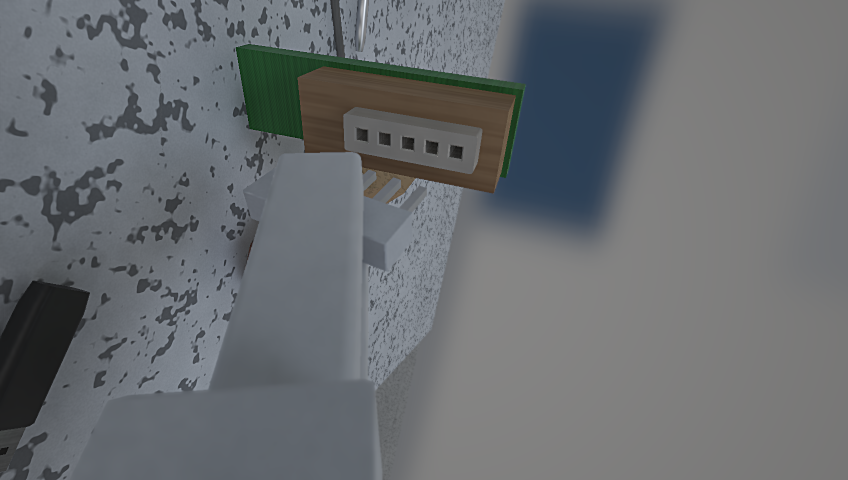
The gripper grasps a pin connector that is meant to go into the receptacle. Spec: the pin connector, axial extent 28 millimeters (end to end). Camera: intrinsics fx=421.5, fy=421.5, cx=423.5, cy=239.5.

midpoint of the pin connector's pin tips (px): (372, 174)
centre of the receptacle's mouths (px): (407, 143)
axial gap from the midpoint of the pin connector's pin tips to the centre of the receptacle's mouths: 22.3 mm
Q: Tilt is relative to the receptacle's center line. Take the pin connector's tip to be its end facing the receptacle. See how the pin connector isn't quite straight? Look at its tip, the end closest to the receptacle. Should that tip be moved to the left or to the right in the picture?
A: Left
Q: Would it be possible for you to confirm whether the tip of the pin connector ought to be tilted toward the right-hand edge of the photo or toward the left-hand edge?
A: It ought to be tilted toward the left-hand edge.
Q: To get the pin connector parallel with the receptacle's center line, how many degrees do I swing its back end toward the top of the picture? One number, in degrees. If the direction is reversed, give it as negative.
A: +7
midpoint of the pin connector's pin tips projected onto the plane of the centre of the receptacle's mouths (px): (399, 146)
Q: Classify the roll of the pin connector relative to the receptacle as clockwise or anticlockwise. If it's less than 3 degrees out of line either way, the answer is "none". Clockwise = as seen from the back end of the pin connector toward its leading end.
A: none
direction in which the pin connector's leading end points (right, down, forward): [0.44, -0.59, 0.67]
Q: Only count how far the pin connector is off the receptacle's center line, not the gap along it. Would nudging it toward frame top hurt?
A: No
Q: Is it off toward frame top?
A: No
